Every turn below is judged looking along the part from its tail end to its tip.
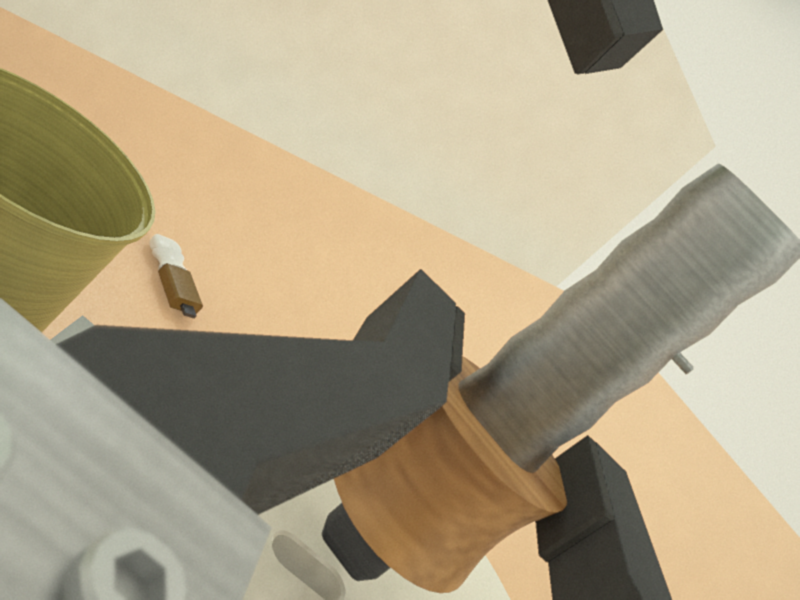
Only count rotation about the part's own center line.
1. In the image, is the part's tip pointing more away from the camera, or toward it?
Away
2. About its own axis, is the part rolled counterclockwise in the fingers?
No
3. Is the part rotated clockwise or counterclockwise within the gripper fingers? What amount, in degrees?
Clockwise, 23 degrees
